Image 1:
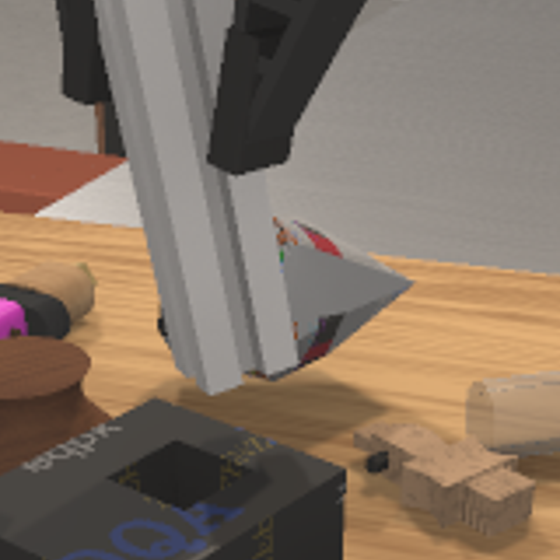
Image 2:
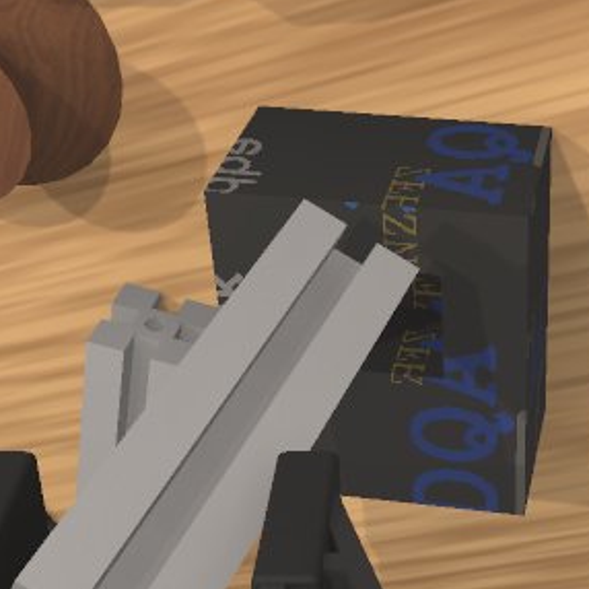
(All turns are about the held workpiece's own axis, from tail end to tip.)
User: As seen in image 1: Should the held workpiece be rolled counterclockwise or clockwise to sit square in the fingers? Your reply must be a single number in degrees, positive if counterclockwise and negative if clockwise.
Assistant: 25.4
